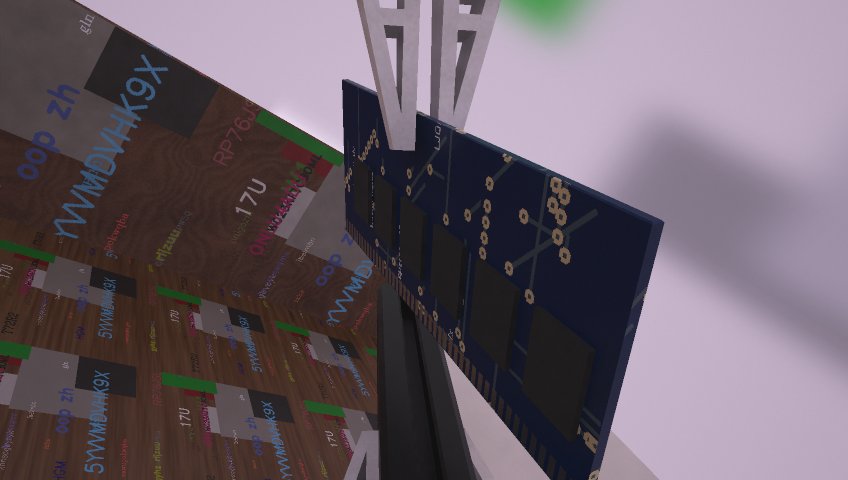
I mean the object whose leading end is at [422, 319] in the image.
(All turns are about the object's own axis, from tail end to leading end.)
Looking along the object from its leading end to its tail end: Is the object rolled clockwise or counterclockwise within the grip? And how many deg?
clockwise, 17°

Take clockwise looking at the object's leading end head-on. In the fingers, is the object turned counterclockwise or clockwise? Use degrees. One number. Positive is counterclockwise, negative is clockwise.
-17
